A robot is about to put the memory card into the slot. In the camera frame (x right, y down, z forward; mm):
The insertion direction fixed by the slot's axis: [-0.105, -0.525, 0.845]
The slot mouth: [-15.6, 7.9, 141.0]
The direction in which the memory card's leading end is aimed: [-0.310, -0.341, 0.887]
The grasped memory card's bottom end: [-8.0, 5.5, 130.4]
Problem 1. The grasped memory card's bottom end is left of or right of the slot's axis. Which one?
right

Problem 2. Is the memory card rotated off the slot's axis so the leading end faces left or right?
left

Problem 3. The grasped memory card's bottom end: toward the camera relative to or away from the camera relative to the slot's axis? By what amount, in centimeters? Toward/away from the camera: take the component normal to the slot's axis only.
toward, 0.8 cm

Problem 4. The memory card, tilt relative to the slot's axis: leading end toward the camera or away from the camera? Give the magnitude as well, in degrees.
away, 11°
